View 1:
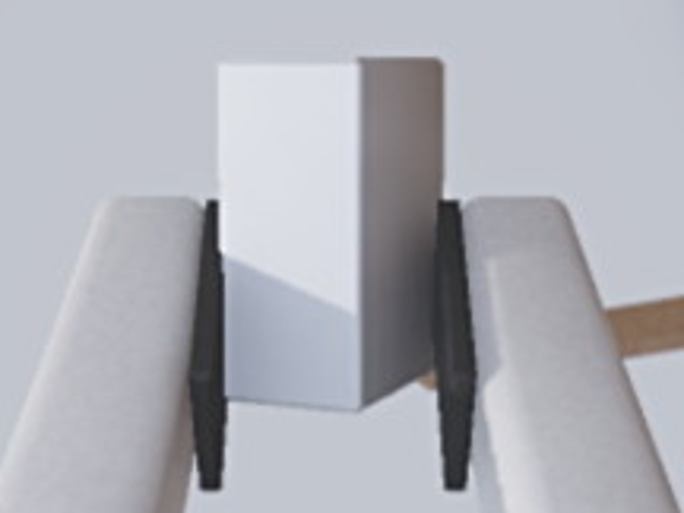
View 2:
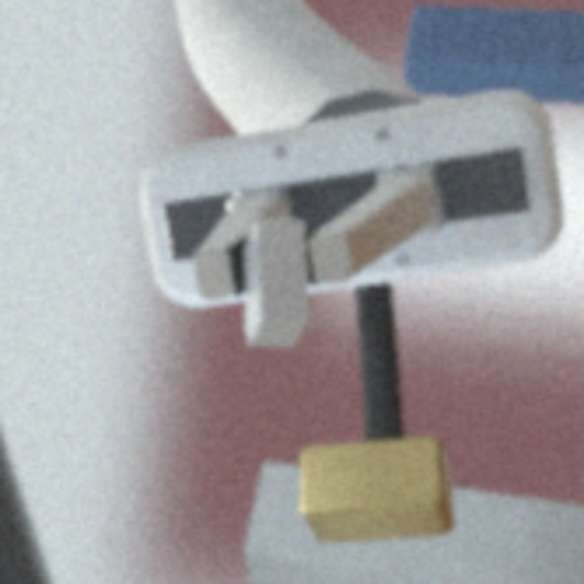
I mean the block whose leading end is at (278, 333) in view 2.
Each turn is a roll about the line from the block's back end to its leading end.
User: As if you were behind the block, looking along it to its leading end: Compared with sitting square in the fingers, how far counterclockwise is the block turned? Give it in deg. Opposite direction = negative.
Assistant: 24.0

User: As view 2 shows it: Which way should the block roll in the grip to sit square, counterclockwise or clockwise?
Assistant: Counterclockwise

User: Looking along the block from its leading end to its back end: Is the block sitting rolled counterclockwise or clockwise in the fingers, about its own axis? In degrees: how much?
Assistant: Clockwise, 24.0°

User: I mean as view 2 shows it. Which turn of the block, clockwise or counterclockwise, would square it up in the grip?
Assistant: Counterclockwise
